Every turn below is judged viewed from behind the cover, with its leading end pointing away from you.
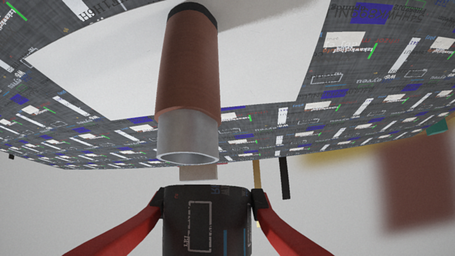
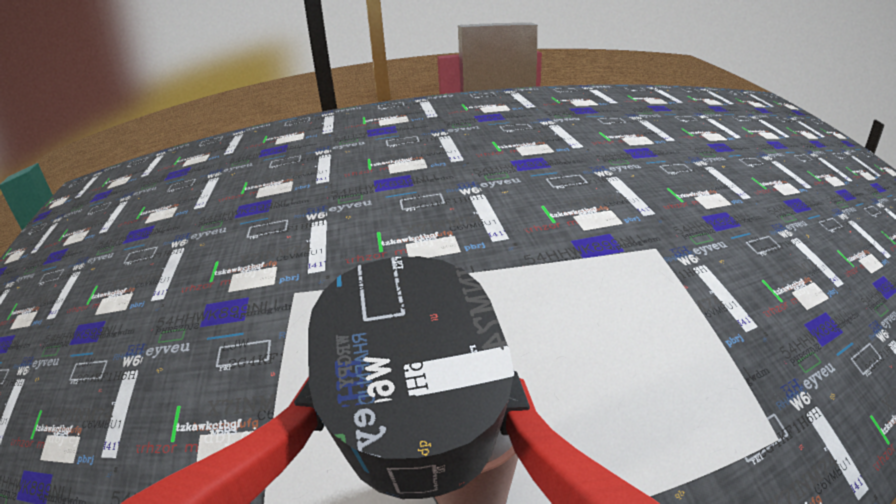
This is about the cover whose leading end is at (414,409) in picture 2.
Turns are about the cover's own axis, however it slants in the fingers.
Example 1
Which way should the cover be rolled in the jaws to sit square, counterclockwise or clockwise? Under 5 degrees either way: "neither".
Clockwise
